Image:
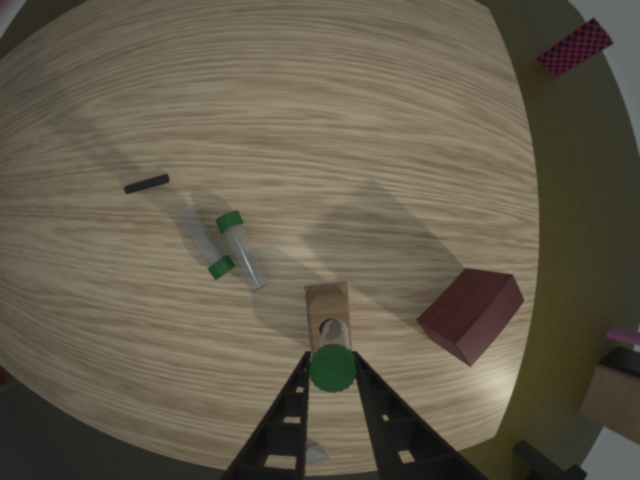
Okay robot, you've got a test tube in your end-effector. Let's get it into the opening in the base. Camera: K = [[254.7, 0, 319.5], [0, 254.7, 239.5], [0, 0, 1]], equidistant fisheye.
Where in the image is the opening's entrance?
(330, 329)

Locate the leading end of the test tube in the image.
(335, 330)

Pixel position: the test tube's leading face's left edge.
(324, 332)

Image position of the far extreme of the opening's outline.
(332, 340)

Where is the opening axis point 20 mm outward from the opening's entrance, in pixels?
(332, 339)

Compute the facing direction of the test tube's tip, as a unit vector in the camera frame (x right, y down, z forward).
[0.07, 0.05, 1.00]

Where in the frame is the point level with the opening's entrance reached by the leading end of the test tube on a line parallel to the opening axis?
(333, 321)

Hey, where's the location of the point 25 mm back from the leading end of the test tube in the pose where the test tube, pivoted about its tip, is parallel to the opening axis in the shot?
(337, 344)

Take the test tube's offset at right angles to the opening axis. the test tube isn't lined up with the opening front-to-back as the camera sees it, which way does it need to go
back, away from the camera

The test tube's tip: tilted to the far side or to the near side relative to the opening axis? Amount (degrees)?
4° to the far side

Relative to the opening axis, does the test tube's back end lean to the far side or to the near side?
Near side

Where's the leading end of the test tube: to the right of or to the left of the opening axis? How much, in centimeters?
0.33 cm right

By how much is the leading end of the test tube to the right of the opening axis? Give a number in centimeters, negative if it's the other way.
0.33
